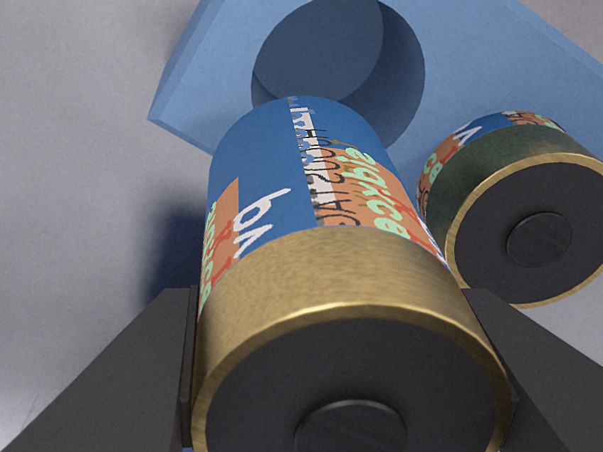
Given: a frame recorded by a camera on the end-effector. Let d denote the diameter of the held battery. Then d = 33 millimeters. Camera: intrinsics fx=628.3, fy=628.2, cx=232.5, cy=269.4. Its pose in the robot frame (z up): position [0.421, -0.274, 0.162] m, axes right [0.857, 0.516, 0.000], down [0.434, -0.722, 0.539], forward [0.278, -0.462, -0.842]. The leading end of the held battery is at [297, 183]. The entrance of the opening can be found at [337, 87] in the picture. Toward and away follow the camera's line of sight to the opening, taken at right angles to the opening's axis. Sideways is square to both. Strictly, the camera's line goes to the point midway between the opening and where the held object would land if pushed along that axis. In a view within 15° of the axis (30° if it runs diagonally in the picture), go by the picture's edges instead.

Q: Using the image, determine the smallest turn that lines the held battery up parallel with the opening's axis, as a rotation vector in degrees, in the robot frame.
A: [0, 0, 0]
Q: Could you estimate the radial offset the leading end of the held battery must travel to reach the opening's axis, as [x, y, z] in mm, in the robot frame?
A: [0.2, 15.7, 0.0]
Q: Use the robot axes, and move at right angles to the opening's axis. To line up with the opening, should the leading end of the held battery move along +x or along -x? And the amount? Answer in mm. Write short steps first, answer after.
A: Move right ≈ 12.4 mm, along [0.62, 0.79, 0.00]
Move farther from the camera ≈ -9.6 mm, along [0.79, -0.62, 0.00]
x: 12.4 × 0.62 + -9.6 × 0.79 = 0.1 mm
Answer: 0.1 mm +x
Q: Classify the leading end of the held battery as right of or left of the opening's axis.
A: left
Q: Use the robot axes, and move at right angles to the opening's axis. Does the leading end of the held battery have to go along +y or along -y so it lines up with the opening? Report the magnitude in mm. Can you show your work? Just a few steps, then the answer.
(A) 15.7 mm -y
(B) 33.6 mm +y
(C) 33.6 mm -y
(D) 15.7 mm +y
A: Move right ≈ 12.4 mm, along [0.62, 0.79, 0.00]
Move farther from the camera ≈ -9.6 mm, along [0.79, -0.62, 0.00]
y: 12.4 × 0.79 + -9.6 × -0.62 = 15.7 mm
Answer: D
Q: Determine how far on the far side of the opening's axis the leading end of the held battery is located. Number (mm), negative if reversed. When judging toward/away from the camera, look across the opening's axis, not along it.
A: 9.6
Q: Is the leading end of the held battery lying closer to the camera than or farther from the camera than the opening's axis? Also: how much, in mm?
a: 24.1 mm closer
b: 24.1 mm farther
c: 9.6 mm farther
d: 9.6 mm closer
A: c
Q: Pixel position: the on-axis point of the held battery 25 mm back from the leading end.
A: [311, 253]
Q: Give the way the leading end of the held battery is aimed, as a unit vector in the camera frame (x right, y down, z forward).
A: [0.00, -0.54, 0.84]
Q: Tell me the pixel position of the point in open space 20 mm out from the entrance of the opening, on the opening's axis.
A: [354, 123]
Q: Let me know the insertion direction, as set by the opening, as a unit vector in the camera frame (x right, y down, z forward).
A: [0.00, -0.54, 0.84]
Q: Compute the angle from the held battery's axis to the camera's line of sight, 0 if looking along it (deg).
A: 25
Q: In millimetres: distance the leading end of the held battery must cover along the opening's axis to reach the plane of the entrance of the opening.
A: 14.8 mm
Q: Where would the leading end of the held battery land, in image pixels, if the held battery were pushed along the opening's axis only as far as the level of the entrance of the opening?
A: [291, 152]
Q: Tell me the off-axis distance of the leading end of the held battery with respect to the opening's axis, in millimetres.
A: 15.7
